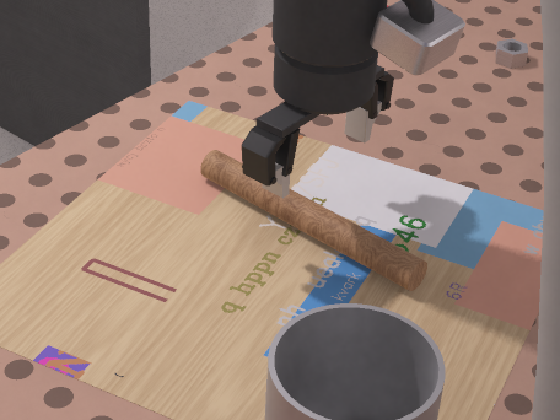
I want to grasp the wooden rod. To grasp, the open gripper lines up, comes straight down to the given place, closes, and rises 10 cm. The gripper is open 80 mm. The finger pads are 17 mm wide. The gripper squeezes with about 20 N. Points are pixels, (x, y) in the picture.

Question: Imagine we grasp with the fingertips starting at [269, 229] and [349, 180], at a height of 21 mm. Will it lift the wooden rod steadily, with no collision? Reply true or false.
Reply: false
